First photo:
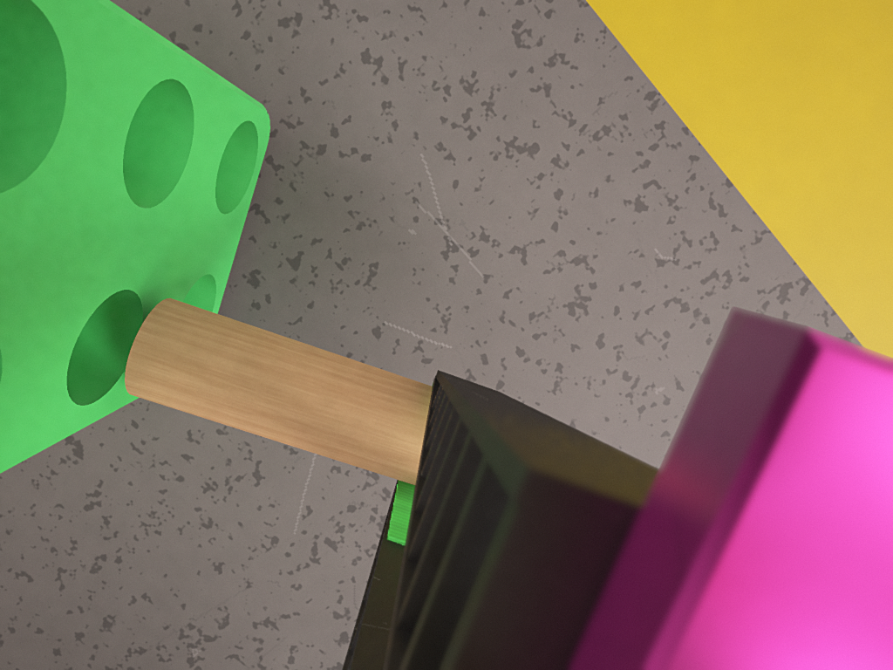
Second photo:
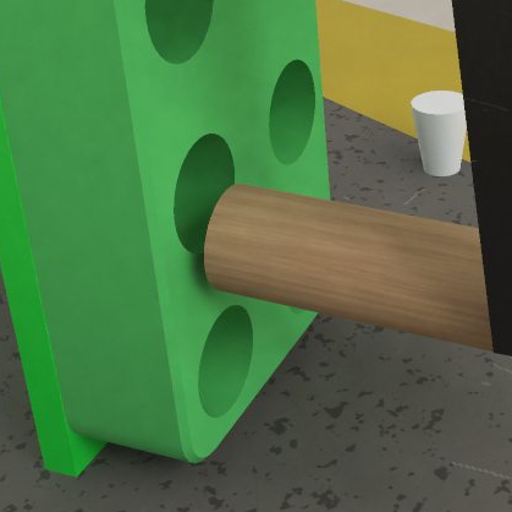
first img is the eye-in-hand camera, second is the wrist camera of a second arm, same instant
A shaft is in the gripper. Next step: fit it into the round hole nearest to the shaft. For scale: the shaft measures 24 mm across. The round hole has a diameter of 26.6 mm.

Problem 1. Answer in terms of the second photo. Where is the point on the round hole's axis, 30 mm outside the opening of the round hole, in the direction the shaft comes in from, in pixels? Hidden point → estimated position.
[331, 213]
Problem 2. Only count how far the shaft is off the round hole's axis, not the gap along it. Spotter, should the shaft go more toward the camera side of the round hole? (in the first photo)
Yes
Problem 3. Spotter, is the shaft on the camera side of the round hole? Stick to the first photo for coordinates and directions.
No
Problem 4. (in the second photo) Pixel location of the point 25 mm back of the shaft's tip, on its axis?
[334, 258]
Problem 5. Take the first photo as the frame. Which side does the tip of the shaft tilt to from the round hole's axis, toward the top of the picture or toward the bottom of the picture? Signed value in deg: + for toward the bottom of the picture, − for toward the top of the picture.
0.9
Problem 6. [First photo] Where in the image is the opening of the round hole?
[108, 347]
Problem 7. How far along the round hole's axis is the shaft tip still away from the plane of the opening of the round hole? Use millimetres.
5 mm
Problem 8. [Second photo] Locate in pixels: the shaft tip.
[230, 236]
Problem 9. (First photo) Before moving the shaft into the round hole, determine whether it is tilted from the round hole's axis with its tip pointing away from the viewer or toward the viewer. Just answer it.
Toward
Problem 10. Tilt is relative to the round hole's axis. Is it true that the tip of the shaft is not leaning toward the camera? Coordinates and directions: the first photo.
No
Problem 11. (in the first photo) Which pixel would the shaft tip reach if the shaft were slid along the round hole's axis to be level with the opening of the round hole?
[132, 339]
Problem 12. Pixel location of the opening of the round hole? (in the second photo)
[205, 193]
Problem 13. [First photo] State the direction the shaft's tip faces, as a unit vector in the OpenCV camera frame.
[-0.94, -0.33, -0.10]
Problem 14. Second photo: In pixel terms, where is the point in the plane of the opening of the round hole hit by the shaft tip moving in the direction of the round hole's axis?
[210, 233]
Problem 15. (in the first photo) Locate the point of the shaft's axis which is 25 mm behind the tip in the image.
[257, 380]
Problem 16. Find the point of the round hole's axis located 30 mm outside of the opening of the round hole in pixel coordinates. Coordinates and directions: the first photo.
[241, 392]
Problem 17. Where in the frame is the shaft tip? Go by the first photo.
[153, 346]
